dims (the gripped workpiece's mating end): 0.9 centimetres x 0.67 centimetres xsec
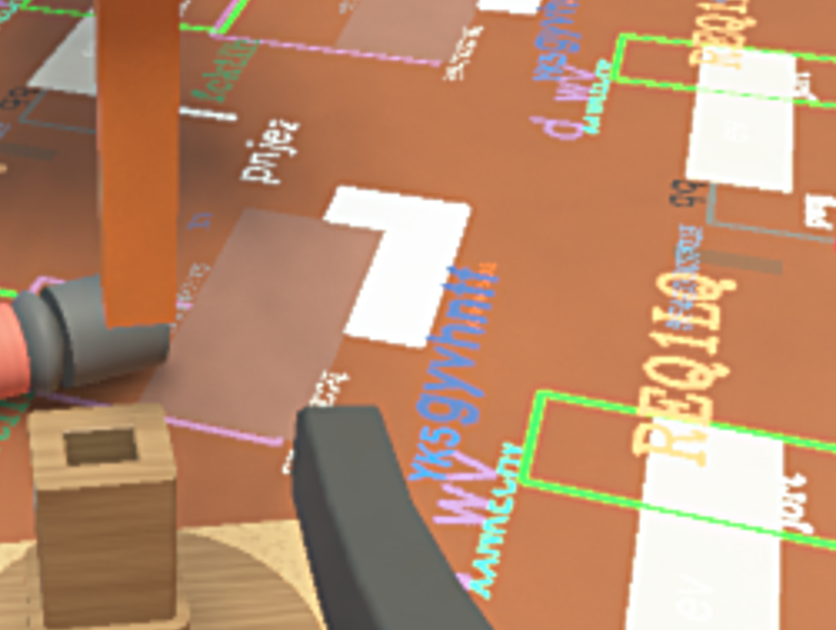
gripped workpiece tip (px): [137, 309]
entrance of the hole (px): [100, 445]
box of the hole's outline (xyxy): [63, 425, 138, 465]
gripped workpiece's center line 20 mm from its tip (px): [137, 180]
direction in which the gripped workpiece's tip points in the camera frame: [0.04, 0.75, 0.66]
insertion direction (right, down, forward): [0.05, 0.79, 0.62]
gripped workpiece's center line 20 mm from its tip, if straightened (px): [136, 175]
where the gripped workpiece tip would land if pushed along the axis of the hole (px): [138, 417]
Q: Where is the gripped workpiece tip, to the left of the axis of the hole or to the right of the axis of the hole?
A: right
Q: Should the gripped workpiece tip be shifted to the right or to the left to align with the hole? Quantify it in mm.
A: 5.3 mm left
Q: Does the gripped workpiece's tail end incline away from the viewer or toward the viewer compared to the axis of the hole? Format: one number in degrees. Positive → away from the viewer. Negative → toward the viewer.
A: -3
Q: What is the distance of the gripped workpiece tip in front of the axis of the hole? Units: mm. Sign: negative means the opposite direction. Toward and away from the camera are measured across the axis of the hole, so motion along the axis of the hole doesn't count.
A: -5.8
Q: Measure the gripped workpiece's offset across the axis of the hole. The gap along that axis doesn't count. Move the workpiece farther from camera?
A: No
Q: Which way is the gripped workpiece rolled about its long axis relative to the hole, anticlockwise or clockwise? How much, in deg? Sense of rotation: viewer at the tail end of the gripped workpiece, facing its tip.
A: 0 degrees
